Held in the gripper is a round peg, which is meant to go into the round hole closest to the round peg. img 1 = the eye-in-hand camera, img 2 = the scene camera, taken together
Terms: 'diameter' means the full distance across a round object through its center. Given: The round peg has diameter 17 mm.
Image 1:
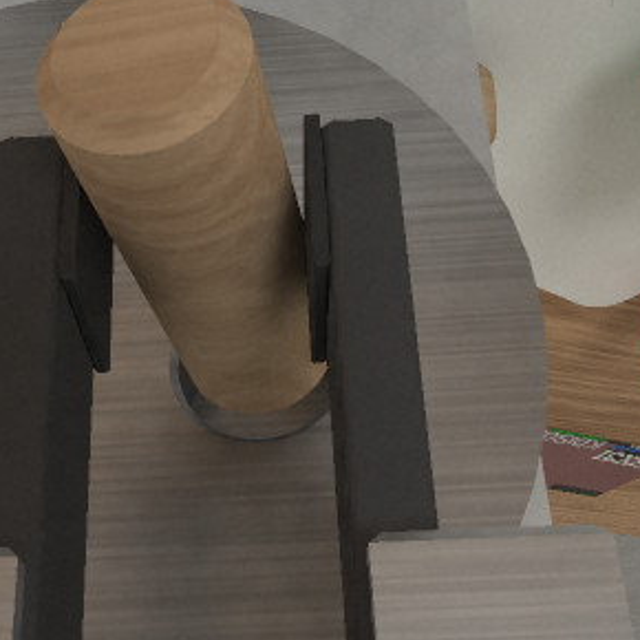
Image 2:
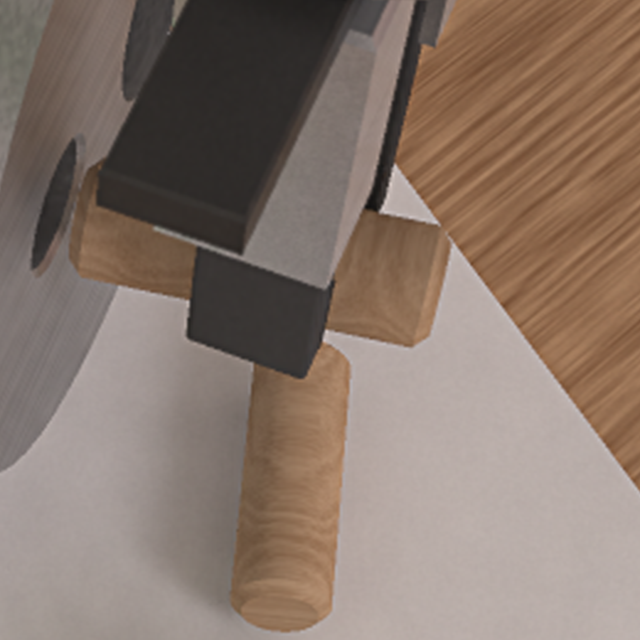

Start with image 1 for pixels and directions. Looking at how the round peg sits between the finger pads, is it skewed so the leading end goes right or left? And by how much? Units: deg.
Right, 9°
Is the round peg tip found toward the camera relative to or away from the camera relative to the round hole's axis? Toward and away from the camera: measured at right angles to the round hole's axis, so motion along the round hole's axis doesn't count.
Toward
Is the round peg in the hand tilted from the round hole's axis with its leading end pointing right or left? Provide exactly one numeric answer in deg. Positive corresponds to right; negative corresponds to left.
7
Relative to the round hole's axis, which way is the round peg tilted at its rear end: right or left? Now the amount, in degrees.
Left, 7°
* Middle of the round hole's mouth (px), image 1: (257, 360)
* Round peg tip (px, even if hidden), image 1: (261, 352)
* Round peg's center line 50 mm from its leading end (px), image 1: (138, 53)
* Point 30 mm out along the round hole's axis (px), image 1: (237, 216)
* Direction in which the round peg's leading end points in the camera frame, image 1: [0.20, 0.45, 0.87]
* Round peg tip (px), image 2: (80, 214)
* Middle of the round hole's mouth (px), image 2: (58, 206)
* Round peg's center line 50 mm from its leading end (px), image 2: (432, 288)
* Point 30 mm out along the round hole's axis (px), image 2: (260, 271)
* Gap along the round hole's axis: 3.5 mm
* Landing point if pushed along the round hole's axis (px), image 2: (57, 206)
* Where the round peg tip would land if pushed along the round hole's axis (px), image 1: (263, 366)
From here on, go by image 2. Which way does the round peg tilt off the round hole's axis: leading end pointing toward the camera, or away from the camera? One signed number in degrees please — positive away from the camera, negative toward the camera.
-4
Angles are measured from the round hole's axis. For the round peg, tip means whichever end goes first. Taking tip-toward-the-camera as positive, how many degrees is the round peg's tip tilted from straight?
4 degrees
